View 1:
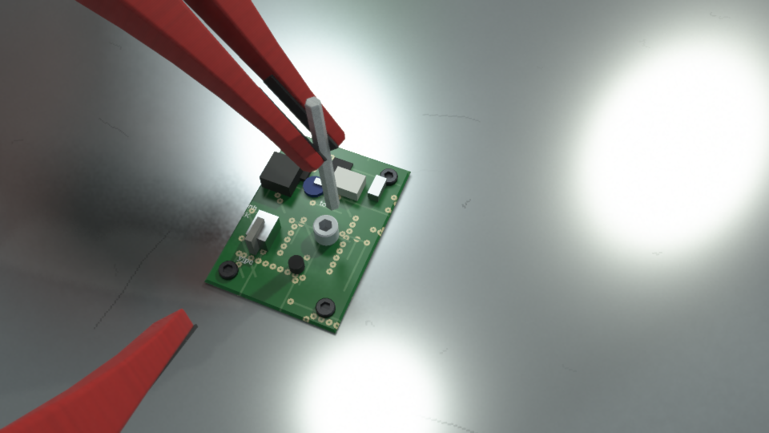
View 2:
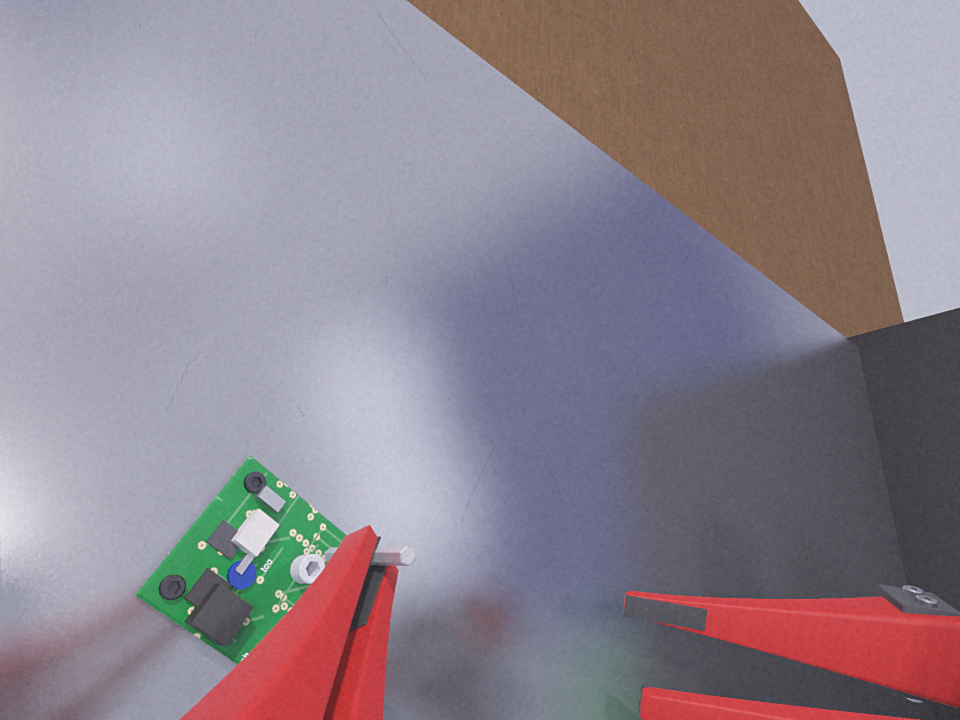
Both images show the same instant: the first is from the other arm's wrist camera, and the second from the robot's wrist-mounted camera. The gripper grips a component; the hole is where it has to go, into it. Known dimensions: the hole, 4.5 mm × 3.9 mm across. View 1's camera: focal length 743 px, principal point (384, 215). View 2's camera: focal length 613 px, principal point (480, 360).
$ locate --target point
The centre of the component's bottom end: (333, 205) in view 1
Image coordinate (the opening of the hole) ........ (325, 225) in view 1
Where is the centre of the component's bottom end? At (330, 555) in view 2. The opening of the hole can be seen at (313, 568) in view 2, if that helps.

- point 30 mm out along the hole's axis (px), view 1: (317, 170)
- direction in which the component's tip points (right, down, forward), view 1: [0.06, 0.58, 0.82]
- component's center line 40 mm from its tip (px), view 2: (401, 555)
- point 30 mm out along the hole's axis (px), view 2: (370, 565)
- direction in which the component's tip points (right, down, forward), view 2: [-0.57, 0.25, 0.78]
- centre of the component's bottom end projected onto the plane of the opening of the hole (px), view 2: (312, 557)
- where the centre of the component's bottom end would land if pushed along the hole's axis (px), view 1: (335, 222)
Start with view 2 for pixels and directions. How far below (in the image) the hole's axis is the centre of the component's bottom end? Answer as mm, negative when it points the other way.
-3.1
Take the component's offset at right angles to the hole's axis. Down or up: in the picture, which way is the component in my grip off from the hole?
up
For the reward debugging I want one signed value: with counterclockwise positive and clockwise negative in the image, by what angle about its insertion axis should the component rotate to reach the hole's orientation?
16°
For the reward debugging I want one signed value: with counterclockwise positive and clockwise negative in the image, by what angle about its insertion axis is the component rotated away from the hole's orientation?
-16°
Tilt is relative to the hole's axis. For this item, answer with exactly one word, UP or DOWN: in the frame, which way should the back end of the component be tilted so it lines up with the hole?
UP
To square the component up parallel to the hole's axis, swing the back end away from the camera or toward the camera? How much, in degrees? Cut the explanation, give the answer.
away, 6°
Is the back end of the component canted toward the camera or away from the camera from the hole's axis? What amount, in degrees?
toward, 6°
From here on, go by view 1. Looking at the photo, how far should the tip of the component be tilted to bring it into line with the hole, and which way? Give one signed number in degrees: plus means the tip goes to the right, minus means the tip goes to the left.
-2°
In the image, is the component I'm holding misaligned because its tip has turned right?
Yes
